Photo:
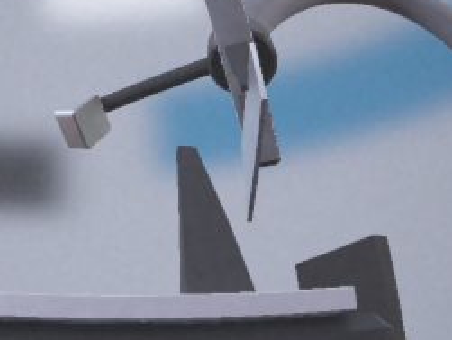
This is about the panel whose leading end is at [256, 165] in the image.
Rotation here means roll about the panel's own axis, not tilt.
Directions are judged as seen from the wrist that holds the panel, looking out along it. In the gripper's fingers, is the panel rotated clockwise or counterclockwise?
counterclockwise
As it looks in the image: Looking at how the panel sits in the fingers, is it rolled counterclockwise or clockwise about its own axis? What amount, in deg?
clockwise, 17°
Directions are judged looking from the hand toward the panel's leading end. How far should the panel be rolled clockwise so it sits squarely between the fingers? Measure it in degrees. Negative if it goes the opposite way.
17
